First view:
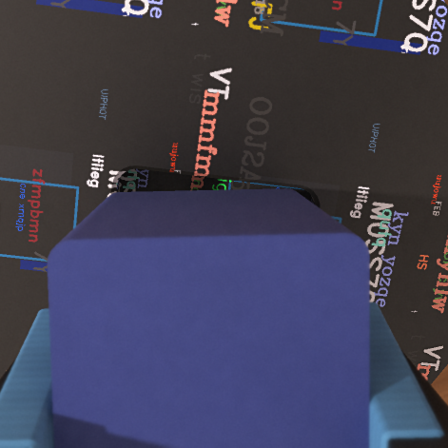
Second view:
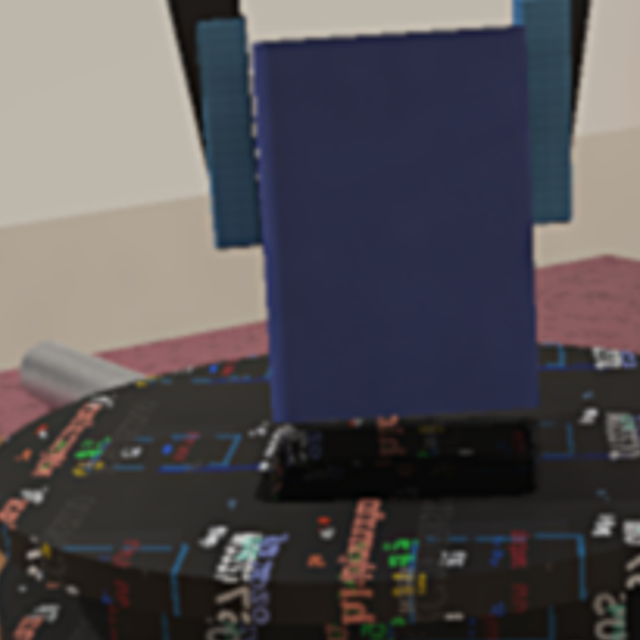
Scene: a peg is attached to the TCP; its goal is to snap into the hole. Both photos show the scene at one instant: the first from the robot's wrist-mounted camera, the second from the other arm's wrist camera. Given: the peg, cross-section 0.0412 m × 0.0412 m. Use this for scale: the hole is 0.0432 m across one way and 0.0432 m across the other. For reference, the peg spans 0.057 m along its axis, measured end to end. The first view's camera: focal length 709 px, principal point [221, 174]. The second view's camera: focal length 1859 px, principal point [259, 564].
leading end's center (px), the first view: [205, 287]
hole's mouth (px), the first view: [206, 272]
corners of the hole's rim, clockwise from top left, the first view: [118, 167], [318, 191], [287, 368], [100, 349]
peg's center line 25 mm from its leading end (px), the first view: [207, 322]
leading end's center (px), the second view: [398, 405]
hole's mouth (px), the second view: [403, 457]
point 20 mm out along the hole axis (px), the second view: [397, 339]
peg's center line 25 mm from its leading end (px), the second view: [390, 251]
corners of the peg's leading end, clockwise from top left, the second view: [271, 403], [506, 389], [542, 407], [274, 423]
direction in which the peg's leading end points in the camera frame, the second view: [0.06, 0.99, 0.16]
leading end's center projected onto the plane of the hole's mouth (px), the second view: [400, 456]
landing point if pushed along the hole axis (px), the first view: [204, 271]
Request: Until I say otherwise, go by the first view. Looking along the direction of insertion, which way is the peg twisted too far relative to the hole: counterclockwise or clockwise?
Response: counterclockwise
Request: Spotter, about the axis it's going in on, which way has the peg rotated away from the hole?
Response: Counterclockwise
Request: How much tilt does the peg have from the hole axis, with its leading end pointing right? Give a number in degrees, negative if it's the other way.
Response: -1
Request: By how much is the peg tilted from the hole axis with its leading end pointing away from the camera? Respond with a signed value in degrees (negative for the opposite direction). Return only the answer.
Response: 11
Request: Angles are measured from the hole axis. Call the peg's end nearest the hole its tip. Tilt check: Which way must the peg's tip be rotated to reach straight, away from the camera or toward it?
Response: The tip must be rotated 11° toward the camera.
